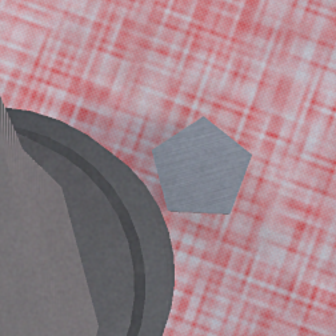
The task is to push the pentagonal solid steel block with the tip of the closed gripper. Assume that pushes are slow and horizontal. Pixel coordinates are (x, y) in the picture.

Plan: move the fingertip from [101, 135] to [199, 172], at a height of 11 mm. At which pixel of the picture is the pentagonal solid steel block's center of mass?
[201, 171]

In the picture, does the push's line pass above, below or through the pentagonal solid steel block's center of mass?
Through it

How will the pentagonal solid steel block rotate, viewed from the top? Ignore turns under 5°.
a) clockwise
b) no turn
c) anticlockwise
b
